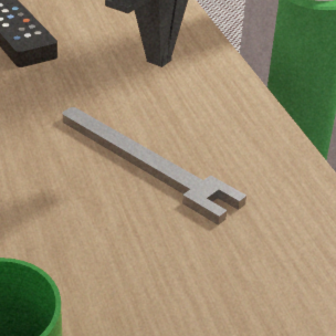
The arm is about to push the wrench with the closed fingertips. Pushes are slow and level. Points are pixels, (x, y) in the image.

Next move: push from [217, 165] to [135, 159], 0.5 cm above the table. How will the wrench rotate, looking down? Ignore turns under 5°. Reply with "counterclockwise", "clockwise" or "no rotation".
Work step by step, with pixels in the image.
In the image, it goes mostly left.
The center of mass is at [150, 162].
The push's line passes through the center of mass.
Pushing left, through the center of mass, slides it with almost no turn.
Answer: no rotation
